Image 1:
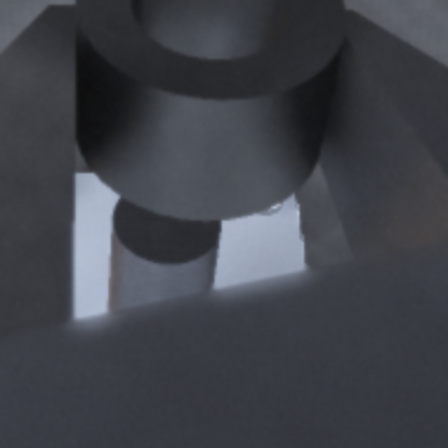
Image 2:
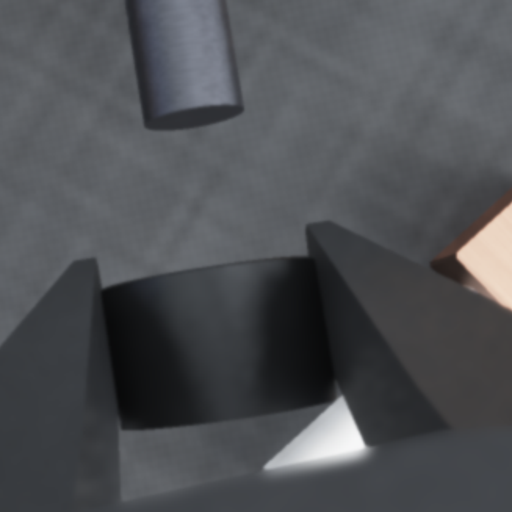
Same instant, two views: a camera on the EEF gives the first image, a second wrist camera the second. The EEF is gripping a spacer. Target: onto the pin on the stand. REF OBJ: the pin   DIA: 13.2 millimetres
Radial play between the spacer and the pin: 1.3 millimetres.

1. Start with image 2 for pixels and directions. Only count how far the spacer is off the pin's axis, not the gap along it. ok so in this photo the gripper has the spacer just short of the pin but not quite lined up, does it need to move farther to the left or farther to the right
farther to the right
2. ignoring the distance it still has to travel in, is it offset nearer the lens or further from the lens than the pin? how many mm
nearer the lens, 4.0 mm
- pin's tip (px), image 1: [166, 220]
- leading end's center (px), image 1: [196, 125]
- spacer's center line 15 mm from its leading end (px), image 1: [208, 21]
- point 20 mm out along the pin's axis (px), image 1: [177, 102]
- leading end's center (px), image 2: [206, 274]
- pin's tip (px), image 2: [194, 118]
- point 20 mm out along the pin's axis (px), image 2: [218, 270]
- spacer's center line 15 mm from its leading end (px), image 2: [225, 394]
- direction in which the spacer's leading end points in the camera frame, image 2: [-0.15, -0.98, 0.11]
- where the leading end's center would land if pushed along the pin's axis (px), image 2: [180, 114]
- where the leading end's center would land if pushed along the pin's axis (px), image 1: [183, 246]
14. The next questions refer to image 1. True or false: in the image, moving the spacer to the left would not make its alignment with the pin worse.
True
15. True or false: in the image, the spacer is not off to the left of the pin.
True
